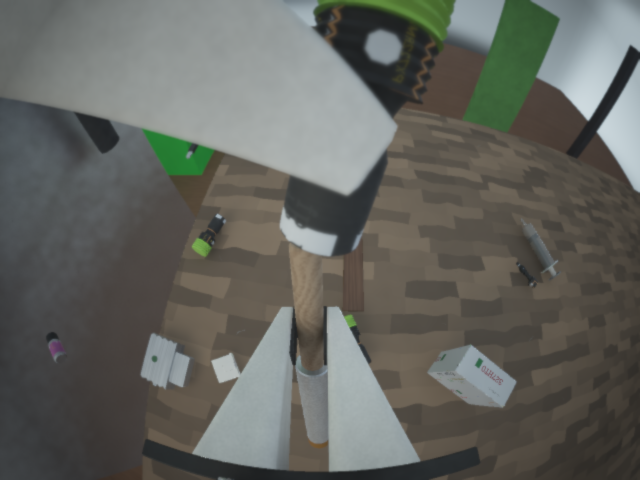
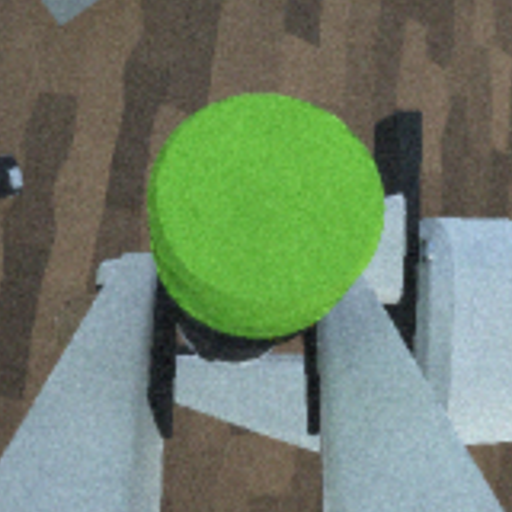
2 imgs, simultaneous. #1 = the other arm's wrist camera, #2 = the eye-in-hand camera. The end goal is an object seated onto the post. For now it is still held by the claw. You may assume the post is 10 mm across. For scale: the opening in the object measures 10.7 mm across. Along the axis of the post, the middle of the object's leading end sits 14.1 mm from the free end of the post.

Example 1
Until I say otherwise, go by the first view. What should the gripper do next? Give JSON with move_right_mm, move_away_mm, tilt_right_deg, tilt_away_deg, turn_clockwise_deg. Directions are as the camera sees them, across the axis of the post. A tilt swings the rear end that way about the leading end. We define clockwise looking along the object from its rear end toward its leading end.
{"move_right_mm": -3.4, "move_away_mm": 24.5, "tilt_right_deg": -15, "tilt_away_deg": 8, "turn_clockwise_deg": 0}
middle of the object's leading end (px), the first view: x=319, y=232
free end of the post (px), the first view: x=305, y=242
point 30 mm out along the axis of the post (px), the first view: x=300, y=140
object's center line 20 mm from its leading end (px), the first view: x=349, y=128
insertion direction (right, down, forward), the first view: [0.02, 0.91, 0.40]
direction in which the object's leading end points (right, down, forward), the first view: [-0.25, 0.83, 0.49]
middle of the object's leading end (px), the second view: x=231, y=314
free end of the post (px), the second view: x=82, y=326
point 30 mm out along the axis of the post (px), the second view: x=24, y=337
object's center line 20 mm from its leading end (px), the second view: x=242, y=278
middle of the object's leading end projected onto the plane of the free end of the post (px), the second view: x=237, y=310
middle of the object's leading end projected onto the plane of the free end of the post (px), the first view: x=320, y=292
